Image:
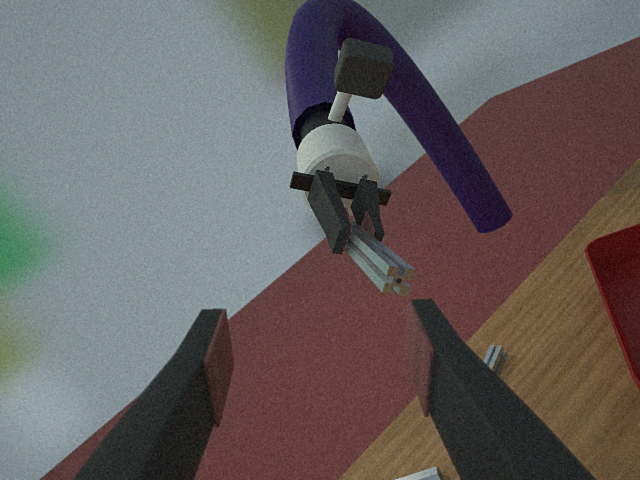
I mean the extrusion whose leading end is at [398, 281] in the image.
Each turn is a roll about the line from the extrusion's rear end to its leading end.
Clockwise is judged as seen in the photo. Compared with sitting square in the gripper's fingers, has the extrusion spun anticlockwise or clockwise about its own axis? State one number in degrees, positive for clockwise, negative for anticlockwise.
0

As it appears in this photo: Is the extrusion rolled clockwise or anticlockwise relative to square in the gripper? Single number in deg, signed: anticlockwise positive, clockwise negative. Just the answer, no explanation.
0
